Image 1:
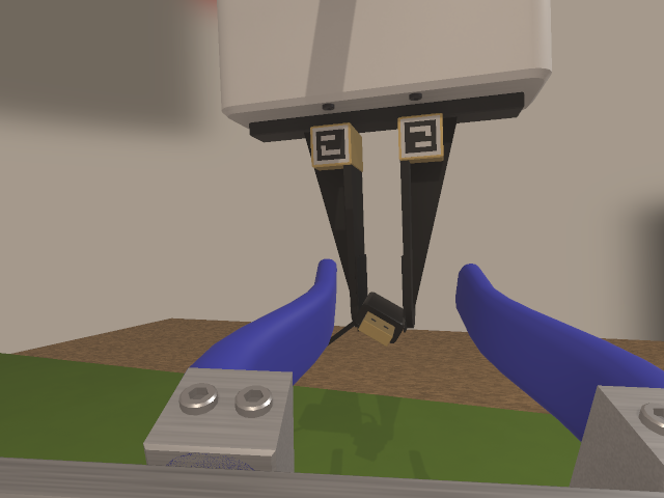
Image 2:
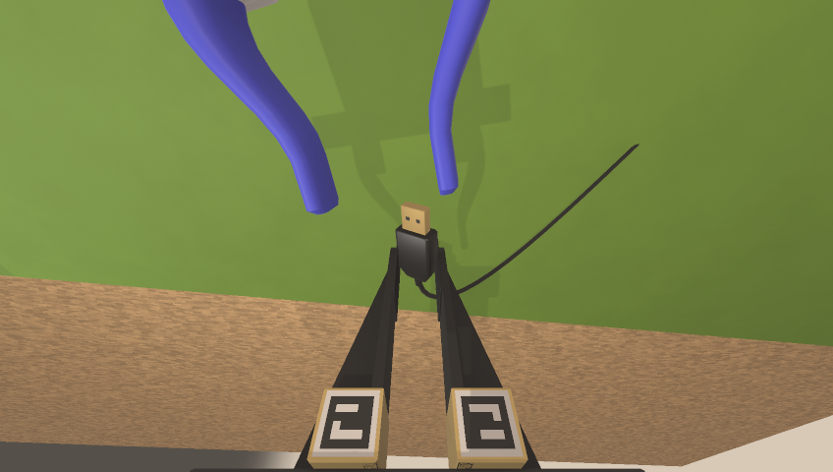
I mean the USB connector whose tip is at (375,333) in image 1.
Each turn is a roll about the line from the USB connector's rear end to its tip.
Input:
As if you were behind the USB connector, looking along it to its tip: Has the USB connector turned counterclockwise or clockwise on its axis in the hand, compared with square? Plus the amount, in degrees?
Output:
counterclockwise, 31.2 degrees
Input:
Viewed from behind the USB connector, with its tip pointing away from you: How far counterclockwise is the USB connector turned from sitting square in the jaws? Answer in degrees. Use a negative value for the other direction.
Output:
31.2
